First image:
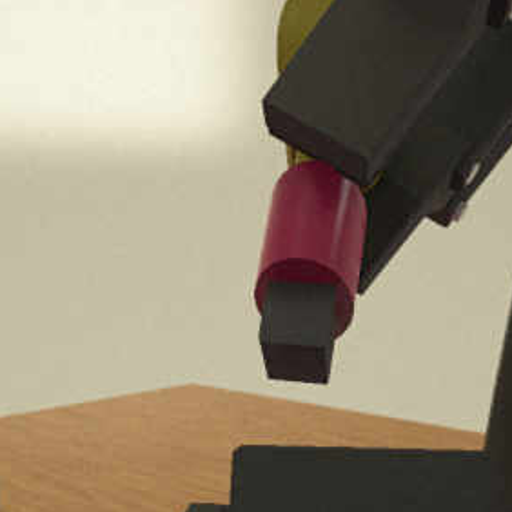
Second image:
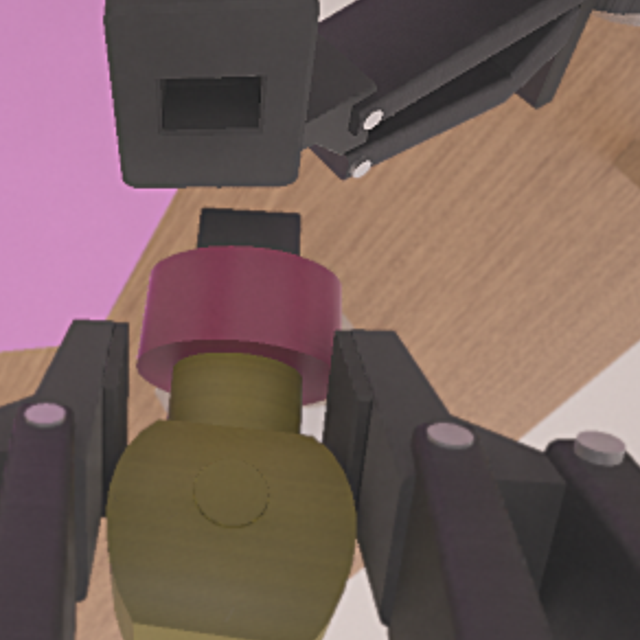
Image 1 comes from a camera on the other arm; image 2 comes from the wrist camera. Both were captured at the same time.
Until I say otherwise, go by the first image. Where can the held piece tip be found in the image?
(294,364)

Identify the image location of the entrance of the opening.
(360,469)

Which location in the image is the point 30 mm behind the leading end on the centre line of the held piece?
(318,216)

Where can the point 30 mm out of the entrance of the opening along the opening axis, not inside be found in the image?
(364,313)

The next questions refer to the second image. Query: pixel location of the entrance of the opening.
(210,107)

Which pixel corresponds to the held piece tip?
(247,232)

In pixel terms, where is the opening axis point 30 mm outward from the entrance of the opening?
(206,249)

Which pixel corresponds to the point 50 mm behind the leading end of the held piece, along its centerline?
(228,494)

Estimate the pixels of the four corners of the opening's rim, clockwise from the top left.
(159,82), (262,79), (258,131), (162,133)

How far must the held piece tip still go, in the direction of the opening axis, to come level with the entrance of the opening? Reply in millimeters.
17 mm

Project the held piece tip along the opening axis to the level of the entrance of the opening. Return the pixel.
(247,156)

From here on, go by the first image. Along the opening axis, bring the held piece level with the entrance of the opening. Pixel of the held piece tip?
(290,458)

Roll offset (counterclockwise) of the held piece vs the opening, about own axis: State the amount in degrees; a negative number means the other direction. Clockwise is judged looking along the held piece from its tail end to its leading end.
-2

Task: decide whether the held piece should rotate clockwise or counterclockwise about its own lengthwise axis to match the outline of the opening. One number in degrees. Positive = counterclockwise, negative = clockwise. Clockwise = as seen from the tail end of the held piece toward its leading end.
+2

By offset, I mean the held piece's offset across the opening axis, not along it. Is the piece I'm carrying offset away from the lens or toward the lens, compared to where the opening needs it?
It's offset toward the lens.

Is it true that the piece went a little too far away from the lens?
No

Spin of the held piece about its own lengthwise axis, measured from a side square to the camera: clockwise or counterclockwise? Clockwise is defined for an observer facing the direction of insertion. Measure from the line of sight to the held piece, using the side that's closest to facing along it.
clockwise

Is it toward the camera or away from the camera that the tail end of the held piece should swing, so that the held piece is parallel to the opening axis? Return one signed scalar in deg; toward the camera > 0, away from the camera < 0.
+3

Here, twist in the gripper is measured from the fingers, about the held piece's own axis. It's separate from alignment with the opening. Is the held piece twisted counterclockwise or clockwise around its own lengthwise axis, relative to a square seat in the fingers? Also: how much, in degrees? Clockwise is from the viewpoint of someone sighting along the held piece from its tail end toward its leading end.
0°

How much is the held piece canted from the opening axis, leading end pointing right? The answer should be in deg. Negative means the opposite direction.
-6

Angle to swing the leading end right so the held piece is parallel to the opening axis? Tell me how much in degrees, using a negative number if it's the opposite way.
+6

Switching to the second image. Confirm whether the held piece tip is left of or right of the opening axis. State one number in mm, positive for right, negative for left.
+7

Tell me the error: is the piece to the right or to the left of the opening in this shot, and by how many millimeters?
To the right, 7 millimeters
